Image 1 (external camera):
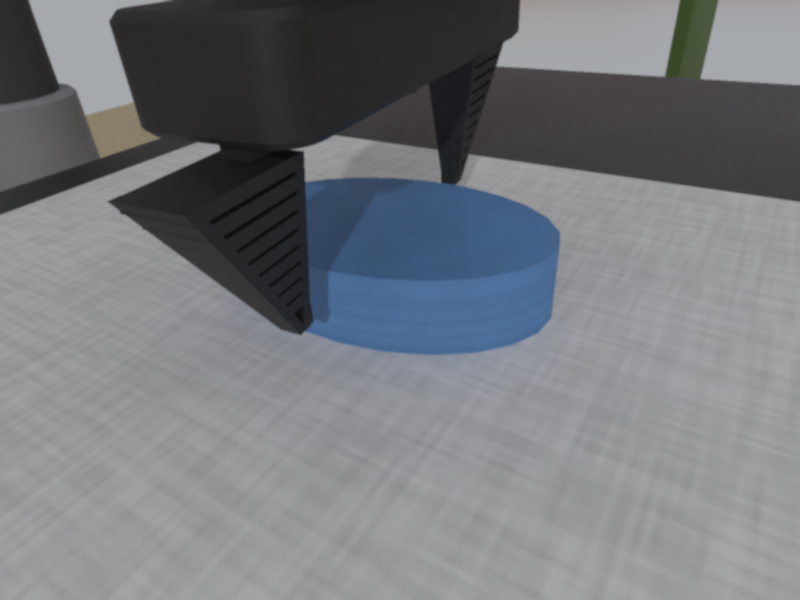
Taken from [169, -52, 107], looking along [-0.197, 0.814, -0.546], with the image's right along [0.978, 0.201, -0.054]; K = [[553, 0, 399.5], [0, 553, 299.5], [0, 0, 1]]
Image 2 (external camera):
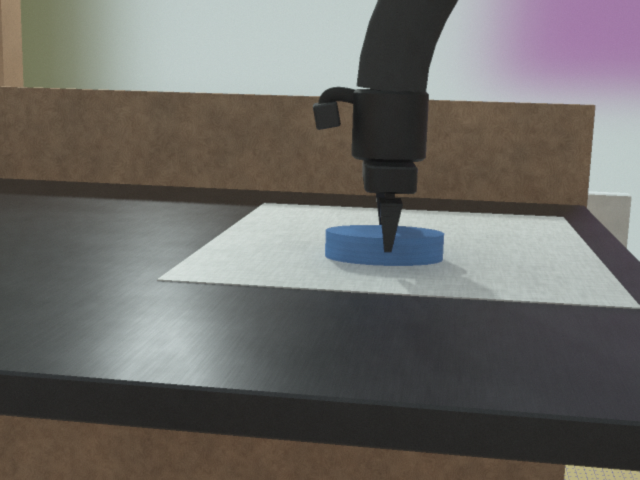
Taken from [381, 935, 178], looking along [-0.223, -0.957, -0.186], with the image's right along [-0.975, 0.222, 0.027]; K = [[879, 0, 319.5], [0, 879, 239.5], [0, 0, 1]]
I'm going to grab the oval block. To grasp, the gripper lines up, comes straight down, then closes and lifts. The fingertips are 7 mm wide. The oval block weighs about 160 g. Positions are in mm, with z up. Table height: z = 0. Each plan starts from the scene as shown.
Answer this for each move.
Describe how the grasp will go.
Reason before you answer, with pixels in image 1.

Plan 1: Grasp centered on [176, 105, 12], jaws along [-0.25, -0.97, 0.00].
Open fingertips: [478, 386] and [571, 214]
Their height above the table: 12 mm
Way in: clear.
The fingers overlap it by 14 mm from their tips.
They meet a corner or a slope.
That's too steep for friction to hold.
Answer: It slips out as the fingers close.

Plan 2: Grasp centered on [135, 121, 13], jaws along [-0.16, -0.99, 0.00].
Open fingertips: [355, 338] and [458, 194]
Their height above the table: 13 mm
Way in: clear.
The fingers overlap it by 14 mm from their tips.
Width at the pads: 74 mm
Once gripped, the pads press on it about 5° from head-on.
Weight: about 160 g
Center of mass: [389, 253], 9 mm horizontally from the middle of where it's gripped
The pads can hold that.
Answer: It's held firmly, and lifts cleanly.
